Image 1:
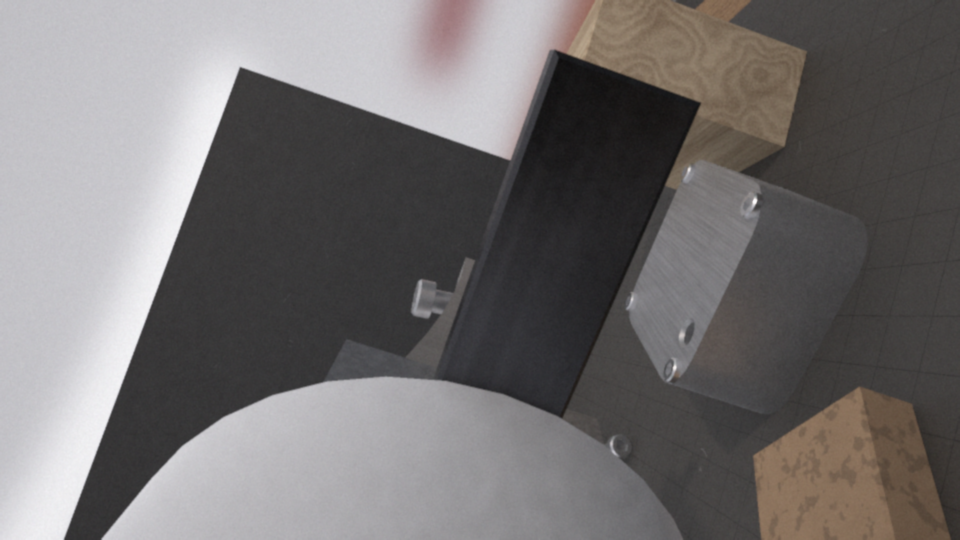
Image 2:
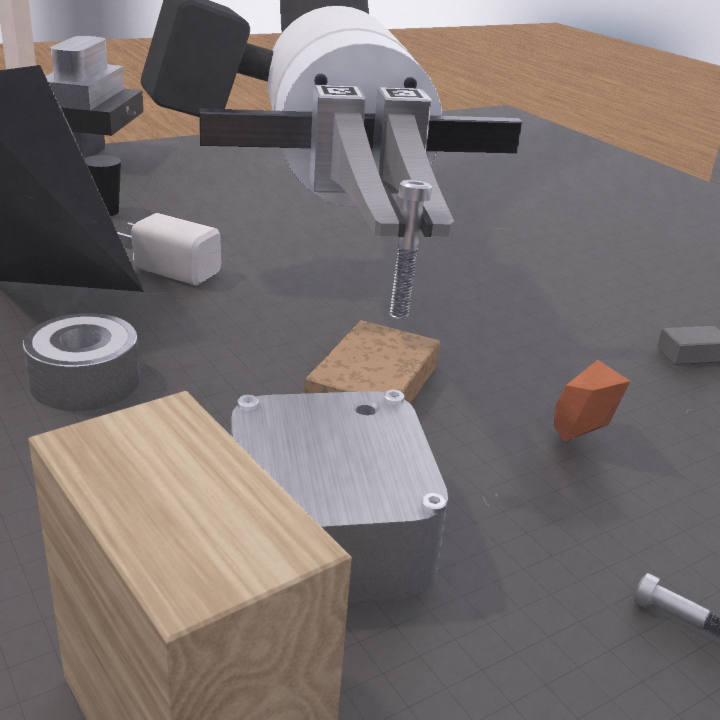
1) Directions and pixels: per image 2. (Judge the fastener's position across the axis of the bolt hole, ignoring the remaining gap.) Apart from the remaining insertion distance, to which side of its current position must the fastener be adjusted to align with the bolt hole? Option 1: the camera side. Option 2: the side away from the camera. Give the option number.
1
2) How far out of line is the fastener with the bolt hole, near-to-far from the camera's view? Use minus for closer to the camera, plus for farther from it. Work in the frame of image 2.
+5 mm
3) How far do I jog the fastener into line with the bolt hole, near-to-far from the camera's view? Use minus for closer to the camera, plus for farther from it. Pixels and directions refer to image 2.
-5 mm
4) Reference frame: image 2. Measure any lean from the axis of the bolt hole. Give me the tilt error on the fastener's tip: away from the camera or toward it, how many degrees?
Toward the camera, 8°
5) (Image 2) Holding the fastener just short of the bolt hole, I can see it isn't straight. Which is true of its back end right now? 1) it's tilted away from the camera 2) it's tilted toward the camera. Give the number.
1
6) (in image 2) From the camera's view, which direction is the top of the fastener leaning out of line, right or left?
Right
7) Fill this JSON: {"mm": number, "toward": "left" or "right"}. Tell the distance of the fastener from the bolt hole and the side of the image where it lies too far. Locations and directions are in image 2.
{"mm": 8, "toward": "right"}
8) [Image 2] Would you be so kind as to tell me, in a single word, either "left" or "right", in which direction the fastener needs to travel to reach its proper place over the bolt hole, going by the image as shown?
left
